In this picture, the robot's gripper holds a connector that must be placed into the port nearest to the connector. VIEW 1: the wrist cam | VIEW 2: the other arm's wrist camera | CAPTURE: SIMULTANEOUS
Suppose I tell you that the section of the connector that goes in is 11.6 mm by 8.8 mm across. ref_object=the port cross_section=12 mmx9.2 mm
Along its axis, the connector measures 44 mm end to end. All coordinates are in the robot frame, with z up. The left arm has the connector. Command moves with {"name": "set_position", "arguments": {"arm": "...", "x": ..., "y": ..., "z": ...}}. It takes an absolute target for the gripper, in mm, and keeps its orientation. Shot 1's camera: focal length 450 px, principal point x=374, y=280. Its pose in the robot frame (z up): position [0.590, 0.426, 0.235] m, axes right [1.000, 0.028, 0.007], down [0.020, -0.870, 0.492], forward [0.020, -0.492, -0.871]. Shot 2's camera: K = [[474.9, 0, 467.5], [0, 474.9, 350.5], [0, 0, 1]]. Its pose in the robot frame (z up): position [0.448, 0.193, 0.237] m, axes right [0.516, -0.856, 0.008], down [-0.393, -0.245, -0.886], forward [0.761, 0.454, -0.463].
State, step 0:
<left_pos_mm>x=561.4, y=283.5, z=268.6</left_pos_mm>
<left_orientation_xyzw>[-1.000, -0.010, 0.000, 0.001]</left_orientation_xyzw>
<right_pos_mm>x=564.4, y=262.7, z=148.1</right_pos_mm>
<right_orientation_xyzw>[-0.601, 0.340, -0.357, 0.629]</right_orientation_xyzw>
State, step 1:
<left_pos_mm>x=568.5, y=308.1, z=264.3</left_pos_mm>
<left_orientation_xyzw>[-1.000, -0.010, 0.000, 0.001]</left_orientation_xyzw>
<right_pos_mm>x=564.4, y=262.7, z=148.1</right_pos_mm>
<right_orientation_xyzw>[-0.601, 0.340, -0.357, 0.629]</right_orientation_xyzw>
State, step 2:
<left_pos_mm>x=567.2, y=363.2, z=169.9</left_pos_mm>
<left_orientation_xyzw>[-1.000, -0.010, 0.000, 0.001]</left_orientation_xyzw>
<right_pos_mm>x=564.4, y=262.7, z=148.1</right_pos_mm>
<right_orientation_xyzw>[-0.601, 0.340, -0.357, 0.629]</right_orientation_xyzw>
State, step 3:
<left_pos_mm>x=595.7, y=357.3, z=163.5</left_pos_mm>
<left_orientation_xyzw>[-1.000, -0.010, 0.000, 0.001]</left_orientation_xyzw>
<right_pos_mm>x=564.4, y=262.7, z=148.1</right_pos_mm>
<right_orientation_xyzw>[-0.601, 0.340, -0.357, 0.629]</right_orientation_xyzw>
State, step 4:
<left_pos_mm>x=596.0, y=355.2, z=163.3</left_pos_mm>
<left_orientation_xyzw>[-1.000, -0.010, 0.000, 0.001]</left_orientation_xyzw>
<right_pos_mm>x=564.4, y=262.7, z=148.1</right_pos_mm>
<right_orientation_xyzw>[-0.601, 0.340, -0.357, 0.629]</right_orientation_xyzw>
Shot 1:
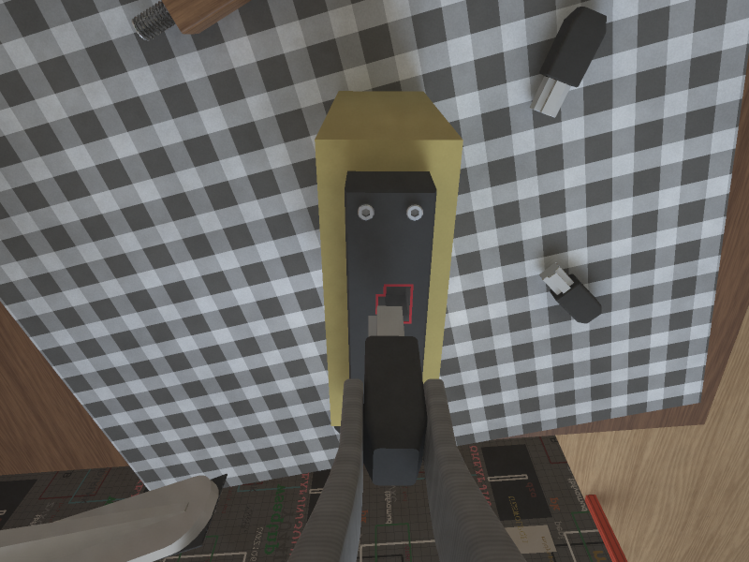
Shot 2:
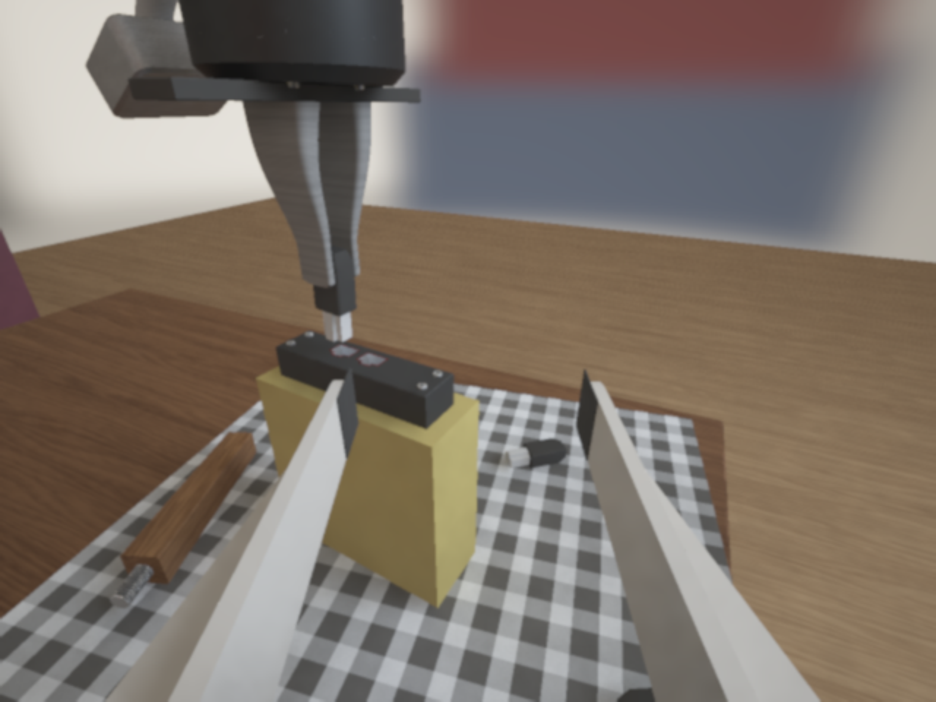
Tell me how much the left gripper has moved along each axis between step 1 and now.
x=27.5, y=47.1, z=-101.0
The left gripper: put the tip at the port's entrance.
{"name": "set_position", "arguments": {"arm": "left", "x": 599.0, "y": 355.3, "z": 154.0}}
